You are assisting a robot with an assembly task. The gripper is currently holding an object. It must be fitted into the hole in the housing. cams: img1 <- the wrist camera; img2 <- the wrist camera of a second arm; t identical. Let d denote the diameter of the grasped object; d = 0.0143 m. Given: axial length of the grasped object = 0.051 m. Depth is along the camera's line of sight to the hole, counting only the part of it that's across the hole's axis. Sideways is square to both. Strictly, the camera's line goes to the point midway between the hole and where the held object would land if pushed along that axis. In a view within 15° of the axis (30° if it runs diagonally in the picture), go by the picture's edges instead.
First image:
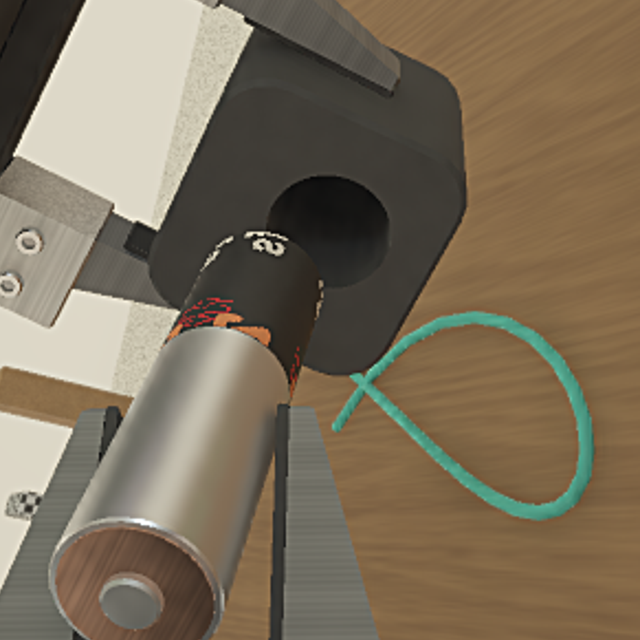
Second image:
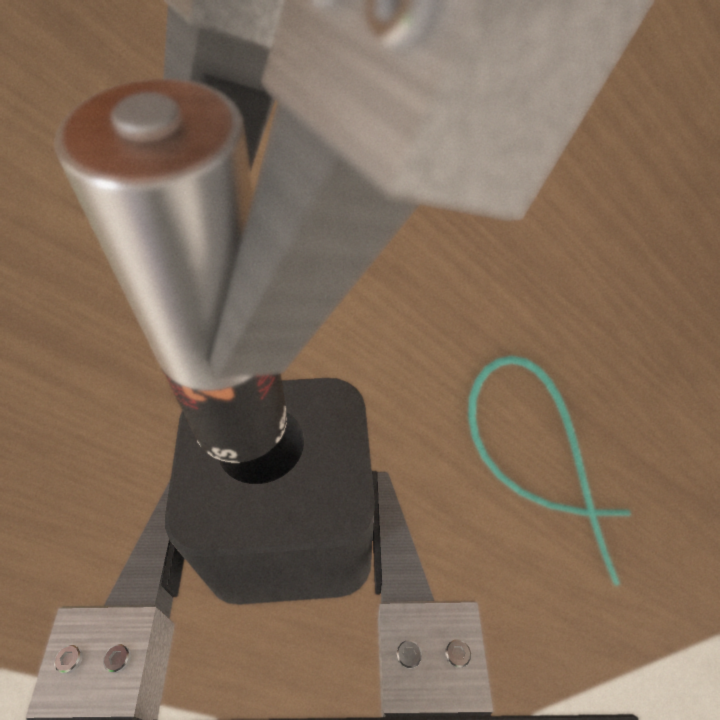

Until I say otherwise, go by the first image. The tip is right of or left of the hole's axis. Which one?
left

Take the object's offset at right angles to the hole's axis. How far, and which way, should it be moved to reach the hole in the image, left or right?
6.6 mm right

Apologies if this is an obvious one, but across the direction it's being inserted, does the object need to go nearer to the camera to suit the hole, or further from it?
further

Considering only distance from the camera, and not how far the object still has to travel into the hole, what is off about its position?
It is too close to the camera

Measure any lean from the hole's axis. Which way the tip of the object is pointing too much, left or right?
It points too much to the right.

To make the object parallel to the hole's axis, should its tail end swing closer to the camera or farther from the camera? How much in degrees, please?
1 deg closer
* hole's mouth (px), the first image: x=328, y=232
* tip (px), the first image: x=262, y=285
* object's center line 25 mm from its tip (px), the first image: x=211, y=409
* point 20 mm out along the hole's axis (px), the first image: x=315, y=308
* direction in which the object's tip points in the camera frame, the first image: [0.14, -0.37, 0.92]
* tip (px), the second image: x=240, y=420
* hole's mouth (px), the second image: x=260, y=443
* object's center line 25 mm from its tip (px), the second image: x=210, y=321
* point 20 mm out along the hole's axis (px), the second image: x=242, y=384
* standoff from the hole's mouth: 19.8 mm
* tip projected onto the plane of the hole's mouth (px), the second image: x=259, y=475
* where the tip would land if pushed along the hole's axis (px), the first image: x=282, y=212

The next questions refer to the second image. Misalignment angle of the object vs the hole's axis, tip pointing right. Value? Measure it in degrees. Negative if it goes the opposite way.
-1

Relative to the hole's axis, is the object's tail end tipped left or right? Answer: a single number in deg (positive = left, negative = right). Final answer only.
-1
